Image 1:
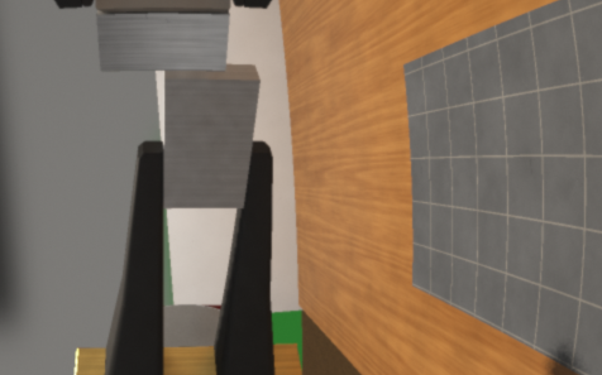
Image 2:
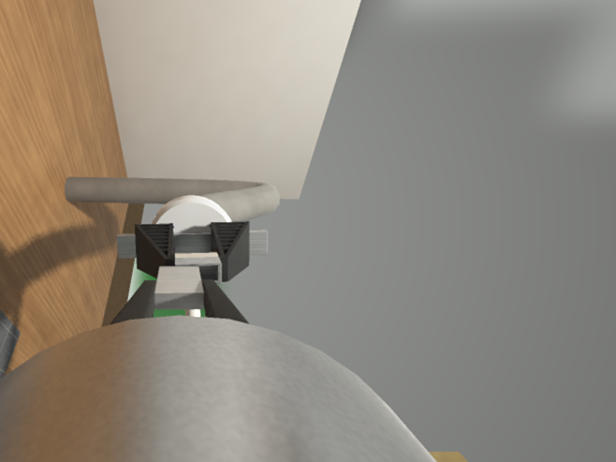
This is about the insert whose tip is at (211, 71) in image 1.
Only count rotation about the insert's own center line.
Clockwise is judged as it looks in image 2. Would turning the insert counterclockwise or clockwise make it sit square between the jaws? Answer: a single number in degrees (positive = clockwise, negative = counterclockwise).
0
